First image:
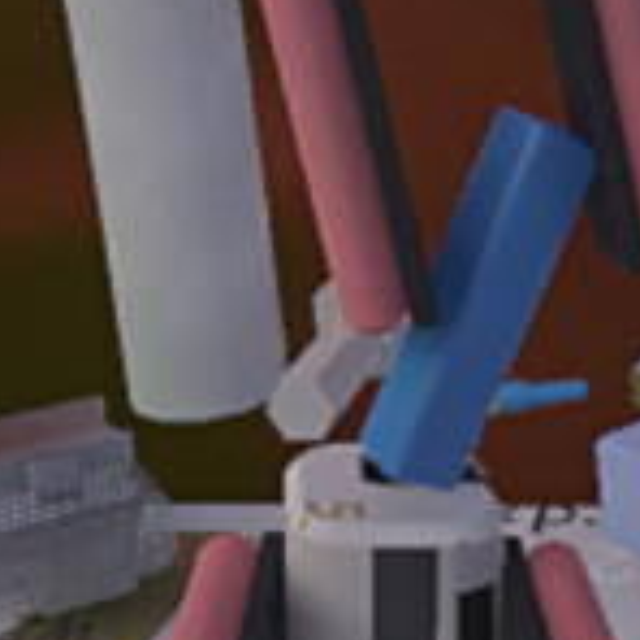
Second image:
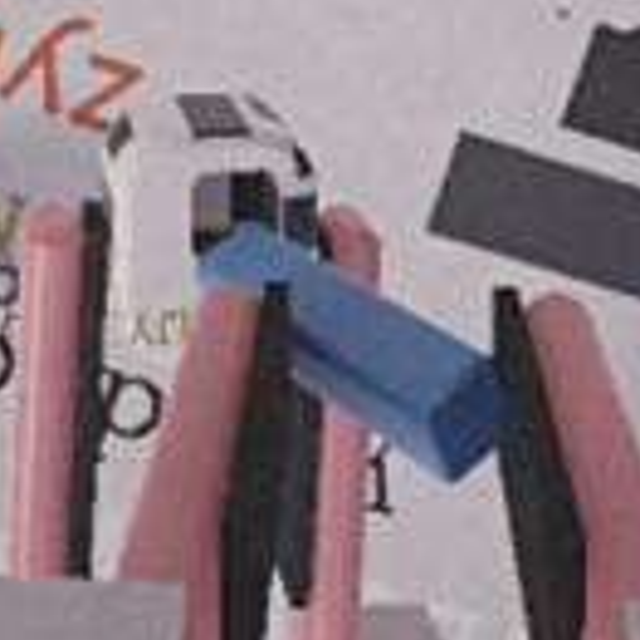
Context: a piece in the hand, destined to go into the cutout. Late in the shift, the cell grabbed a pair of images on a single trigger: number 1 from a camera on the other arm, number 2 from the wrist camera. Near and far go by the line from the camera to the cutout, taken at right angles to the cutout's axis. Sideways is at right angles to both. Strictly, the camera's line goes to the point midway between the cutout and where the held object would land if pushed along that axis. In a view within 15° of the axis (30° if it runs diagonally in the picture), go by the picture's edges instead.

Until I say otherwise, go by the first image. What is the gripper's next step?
Tilt the piece's rear end 22 degrees to the left, pivoting on its leading end. Twist it 24 degrees clockwise, as seen from its rear end. Shift the piece 5.0 mm further from the camera. Then guide it straight in.
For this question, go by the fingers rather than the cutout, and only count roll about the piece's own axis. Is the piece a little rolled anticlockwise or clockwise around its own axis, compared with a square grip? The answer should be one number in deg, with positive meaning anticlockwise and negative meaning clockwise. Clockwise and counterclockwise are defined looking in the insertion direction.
24
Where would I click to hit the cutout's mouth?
(404, 467)
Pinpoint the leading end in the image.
(405, 468)
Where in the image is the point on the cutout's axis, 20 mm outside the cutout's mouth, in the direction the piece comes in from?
(408, 270)
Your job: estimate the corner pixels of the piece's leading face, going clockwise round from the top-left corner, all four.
(359, 444), (417, 456), (452, 492), (392, 480)
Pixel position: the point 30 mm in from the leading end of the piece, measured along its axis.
(529, 180)
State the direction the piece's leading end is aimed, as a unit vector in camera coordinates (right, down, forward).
[-0.38, 0.92, 0.13]
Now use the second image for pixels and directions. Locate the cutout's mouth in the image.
(236, 216)
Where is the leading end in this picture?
(235, 272)
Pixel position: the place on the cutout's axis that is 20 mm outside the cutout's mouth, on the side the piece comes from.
(275, 294)
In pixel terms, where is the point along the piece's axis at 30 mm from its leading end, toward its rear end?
(428, 394)
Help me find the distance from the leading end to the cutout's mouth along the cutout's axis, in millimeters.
1.8 mm
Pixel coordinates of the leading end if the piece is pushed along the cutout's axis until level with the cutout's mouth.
(232, 265)
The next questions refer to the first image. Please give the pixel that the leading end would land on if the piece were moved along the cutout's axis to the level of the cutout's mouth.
(405, 486)
